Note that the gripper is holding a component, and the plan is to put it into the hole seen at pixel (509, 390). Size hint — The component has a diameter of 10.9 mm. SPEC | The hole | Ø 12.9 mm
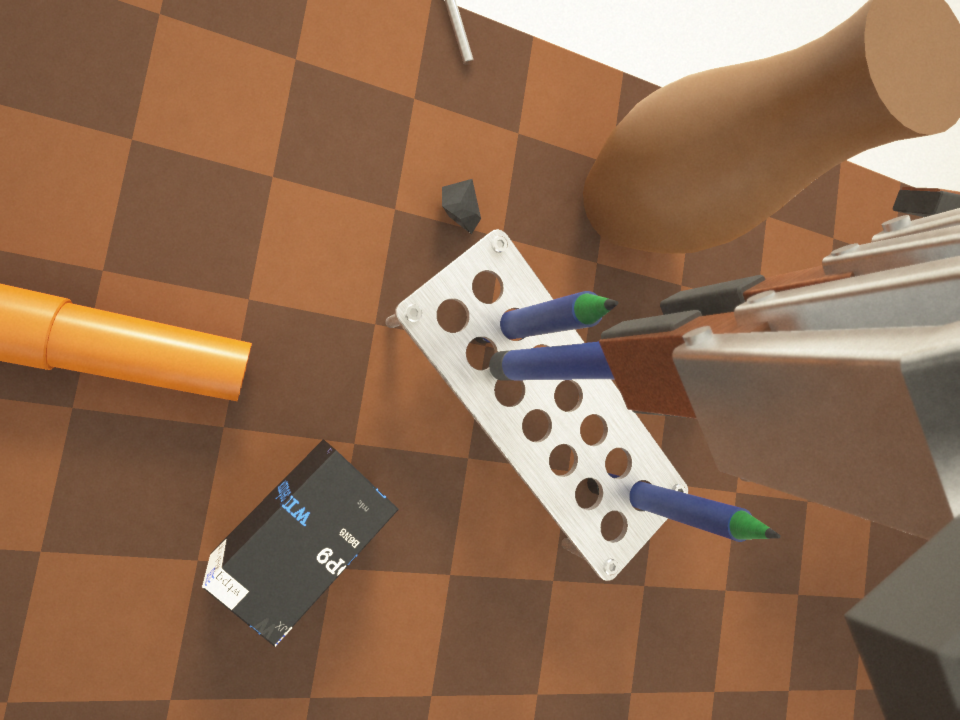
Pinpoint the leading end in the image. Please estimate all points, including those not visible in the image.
(500, 365)
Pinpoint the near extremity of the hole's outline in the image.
(494, 390)
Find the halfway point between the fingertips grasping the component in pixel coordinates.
(657, 351)
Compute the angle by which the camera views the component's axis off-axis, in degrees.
29 deg
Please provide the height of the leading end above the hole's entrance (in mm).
3.0 mm
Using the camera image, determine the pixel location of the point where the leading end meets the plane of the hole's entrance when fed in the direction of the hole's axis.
(497, 366)
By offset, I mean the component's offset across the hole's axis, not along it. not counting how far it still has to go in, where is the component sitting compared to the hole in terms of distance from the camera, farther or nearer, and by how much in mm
nearer, 4.9 mm
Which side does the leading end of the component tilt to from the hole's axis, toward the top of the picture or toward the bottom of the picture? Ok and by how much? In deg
0 deg
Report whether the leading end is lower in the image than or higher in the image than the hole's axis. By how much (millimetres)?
Higher, 9.2 mm
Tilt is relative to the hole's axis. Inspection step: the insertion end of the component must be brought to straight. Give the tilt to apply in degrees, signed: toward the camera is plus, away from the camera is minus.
-7°
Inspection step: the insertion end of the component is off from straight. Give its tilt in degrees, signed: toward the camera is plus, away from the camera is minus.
7°
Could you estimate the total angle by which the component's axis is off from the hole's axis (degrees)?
7 deg
